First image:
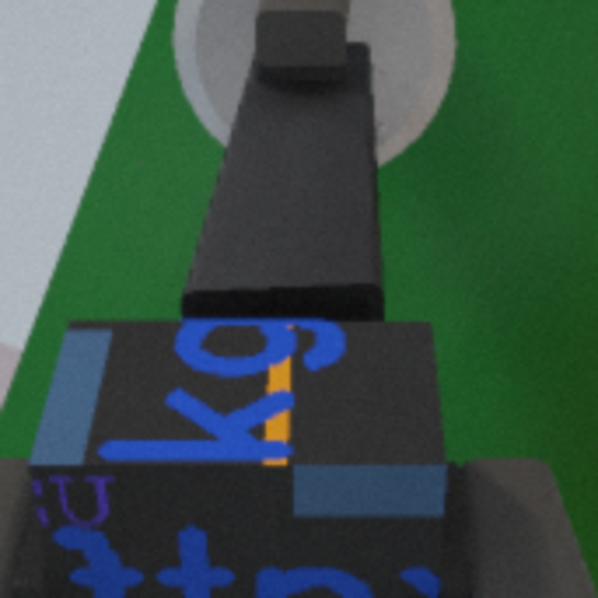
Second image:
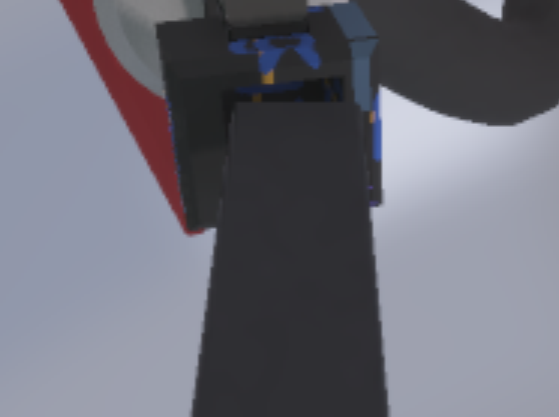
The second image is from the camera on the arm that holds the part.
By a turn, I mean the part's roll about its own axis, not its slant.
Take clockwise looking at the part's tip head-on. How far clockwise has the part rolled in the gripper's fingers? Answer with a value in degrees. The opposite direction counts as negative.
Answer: -3.1
